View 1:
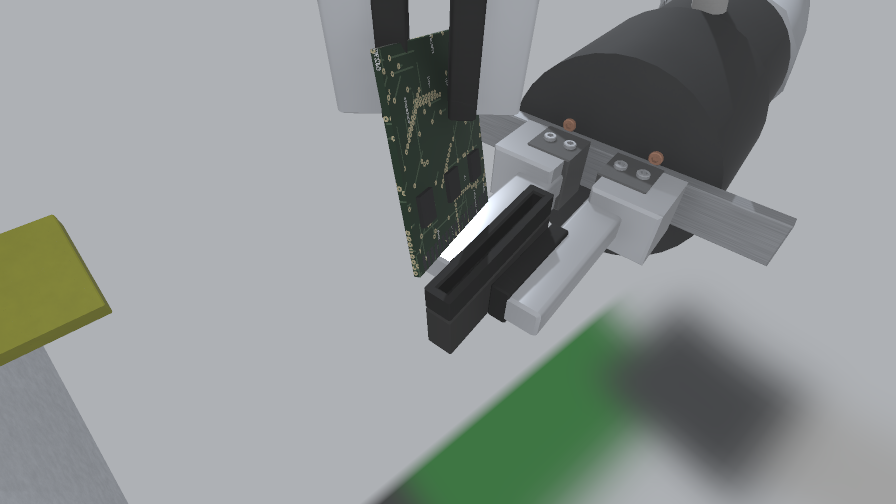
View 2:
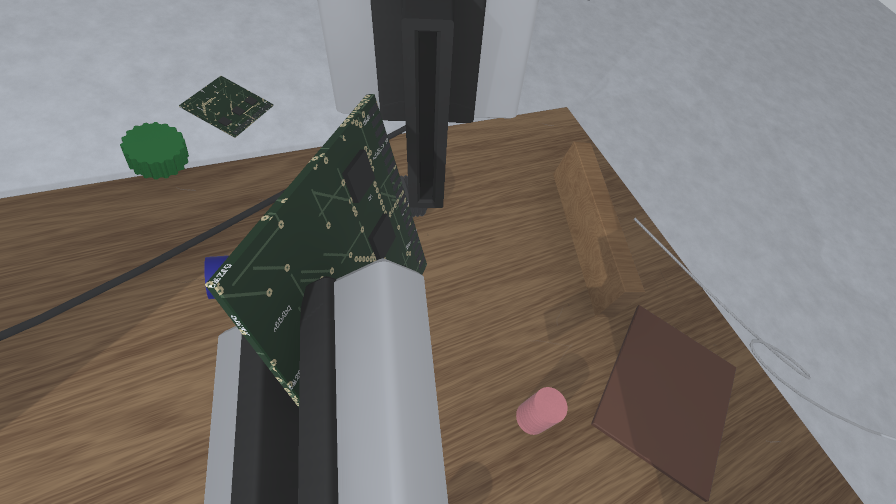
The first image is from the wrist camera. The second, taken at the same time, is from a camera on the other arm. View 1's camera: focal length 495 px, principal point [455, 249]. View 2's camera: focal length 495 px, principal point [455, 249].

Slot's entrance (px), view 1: [494, 237]
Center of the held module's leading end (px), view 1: [456, 234]
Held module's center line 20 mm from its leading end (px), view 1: [445, 156]
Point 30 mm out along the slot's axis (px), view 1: [502, 142]
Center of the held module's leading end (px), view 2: [401, 190]
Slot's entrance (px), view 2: [426, 134]
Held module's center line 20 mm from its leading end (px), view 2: [360, 258]
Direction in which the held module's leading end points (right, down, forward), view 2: [0.29, -0.69, 0.67]
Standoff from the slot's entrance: 6.2 mm
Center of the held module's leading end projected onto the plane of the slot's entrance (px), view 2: [402, 167]
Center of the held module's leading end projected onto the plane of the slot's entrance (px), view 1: [456, 251]
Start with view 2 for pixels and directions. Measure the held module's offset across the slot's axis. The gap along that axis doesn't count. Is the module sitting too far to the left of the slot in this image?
Yes
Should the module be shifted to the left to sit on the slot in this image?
No
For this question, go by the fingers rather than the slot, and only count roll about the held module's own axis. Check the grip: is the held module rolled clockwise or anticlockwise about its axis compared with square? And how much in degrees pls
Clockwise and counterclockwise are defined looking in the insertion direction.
26 degrees clockwise
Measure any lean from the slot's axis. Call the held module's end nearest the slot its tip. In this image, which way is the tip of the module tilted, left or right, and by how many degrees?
Right, 19 degrees
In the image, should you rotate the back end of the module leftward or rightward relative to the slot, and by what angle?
Rightward, 19°
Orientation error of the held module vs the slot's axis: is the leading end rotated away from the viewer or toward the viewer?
Away
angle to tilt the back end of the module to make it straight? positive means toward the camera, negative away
-11°
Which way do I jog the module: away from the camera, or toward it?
toward
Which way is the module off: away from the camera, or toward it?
away
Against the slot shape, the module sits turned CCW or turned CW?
CCW
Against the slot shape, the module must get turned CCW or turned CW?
CW
